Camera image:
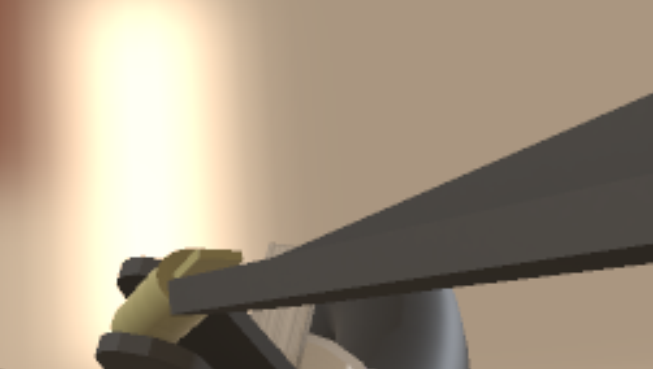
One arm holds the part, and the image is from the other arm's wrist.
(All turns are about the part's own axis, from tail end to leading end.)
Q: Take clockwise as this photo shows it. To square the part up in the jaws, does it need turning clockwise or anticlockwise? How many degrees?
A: 18° clockwise

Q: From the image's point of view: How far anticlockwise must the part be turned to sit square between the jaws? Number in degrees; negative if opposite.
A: -18

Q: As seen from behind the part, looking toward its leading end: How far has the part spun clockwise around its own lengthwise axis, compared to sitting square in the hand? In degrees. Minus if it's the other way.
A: 18

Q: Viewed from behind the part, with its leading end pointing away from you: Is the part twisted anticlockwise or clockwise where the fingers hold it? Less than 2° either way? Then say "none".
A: clockwise
